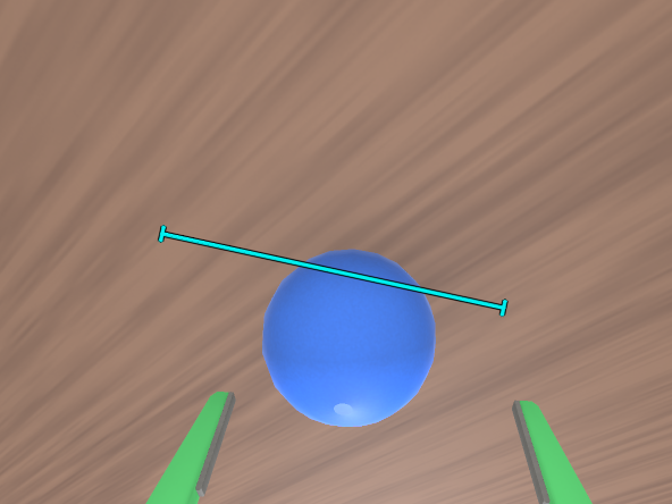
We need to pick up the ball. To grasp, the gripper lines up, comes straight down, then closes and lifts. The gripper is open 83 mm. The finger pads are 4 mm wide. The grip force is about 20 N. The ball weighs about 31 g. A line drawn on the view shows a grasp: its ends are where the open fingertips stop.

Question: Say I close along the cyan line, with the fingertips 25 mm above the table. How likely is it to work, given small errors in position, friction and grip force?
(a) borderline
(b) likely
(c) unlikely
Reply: c
